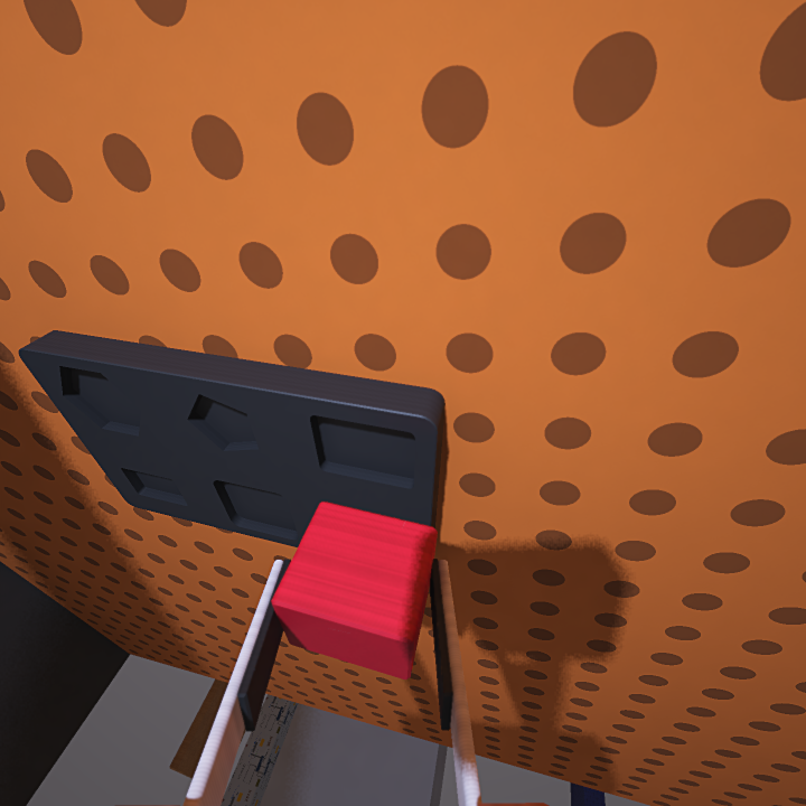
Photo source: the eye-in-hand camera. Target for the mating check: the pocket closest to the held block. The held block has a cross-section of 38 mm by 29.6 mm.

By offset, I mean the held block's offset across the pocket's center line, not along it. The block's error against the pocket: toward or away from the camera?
Away
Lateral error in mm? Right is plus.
16 mm
